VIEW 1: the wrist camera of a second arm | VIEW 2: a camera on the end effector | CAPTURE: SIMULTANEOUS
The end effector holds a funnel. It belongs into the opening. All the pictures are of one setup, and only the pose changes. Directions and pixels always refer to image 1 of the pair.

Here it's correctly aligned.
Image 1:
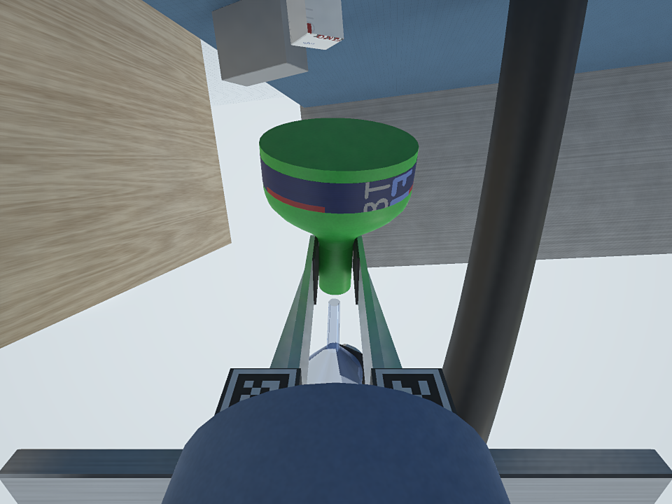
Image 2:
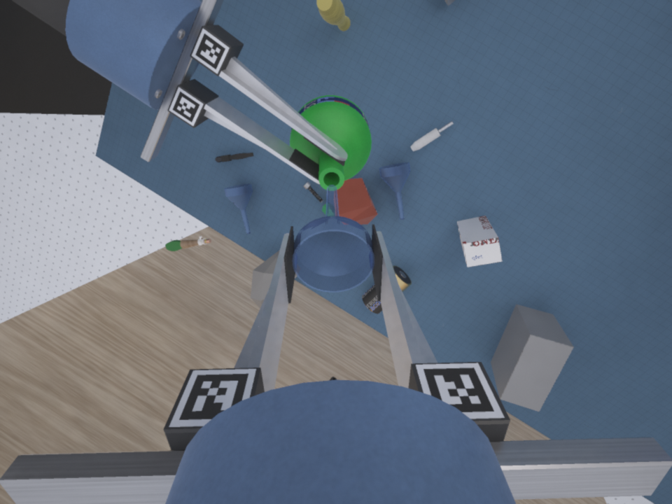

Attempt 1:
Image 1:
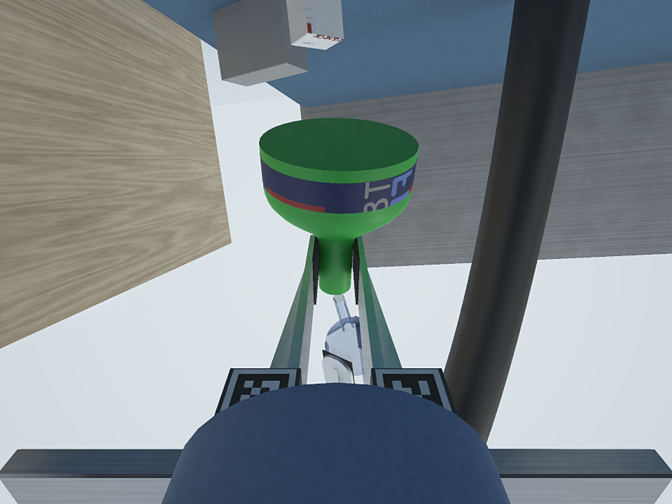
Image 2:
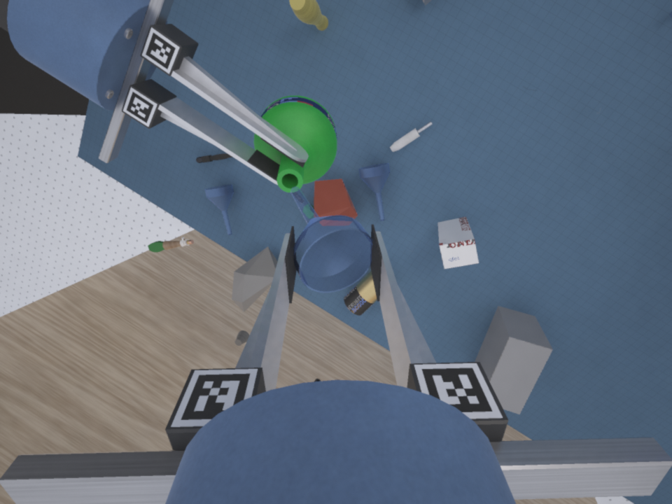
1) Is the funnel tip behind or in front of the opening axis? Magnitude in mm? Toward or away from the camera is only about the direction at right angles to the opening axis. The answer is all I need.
3 mm behind
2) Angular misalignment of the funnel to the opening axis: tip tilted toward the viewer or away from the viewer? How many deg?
18 degrees toward
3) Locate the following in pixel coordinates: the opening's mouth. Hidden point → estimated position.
[334, 284]
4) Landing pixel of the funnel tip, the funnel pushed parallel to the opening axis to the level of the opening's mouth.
[339, 280]

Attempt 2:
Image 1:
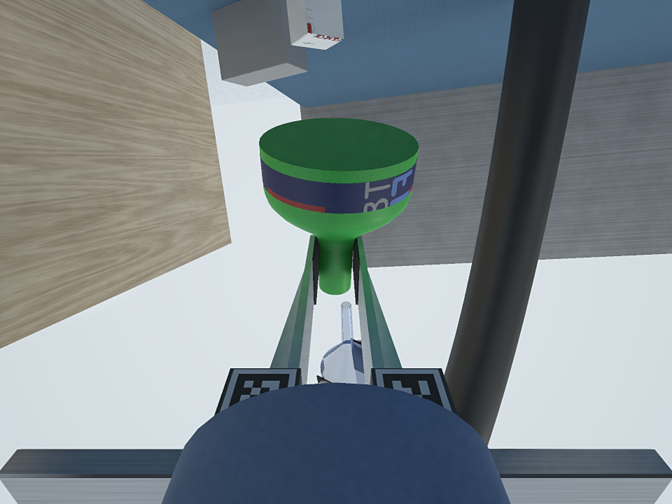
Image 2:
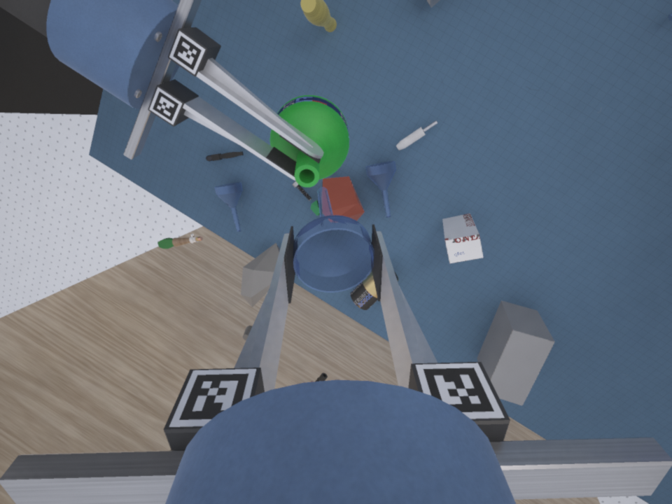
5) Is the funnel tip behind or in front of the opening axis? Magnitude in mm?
8 mm behind
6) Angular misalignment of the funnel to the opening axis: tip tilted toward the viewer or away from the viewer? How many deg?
4 degrees toward
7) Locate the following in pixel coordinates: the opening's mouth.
[334, 284]
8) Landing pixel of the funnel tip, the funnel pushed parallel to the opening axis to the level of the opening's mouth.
[347, 274]

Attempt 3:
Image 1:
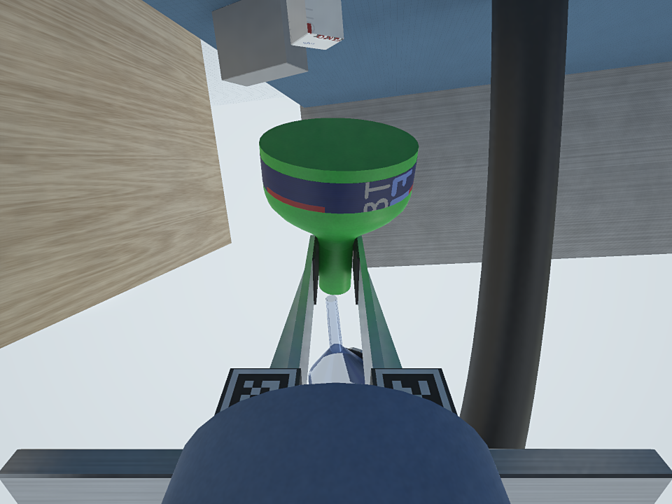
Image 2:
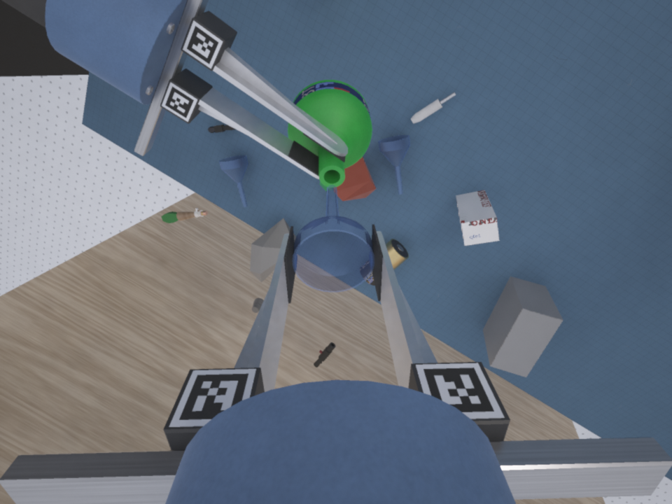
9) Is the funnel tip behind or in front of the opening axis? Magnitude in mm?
1 mm behind
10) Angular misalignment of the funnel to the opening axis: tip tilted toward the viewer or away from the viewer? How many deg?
5 degrees away
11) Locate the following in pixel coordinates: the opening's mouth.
[334, 284]
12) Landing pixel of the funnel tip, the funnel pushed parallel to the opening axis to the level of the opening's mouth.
[331, 283]
